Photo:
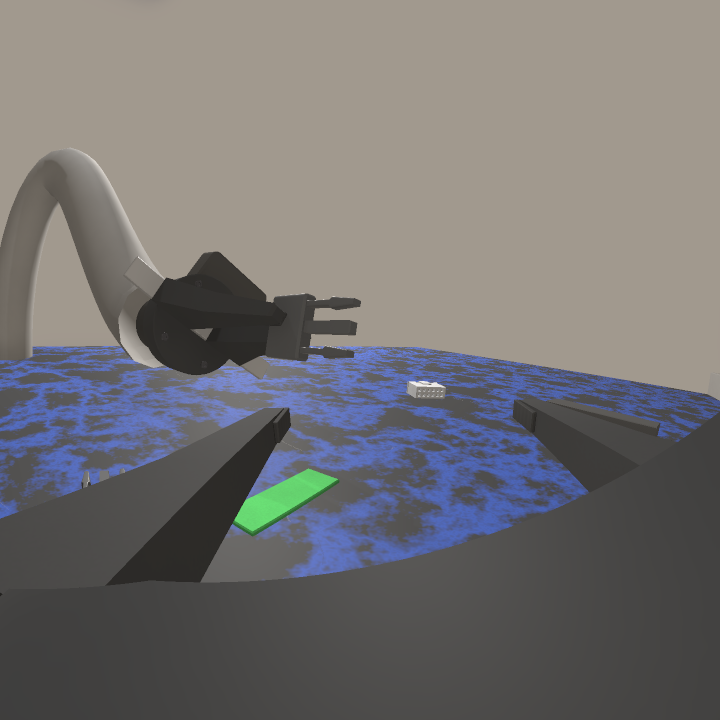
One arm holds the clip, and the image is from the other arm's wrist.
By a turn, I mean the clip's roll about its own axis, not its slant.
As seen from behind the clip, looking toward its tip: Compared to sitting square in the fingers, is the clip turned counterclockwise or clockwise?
Clockwise

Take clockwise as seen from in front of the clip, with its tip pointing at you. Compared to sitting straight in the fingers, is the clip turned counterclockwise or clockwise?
Counterclockwise
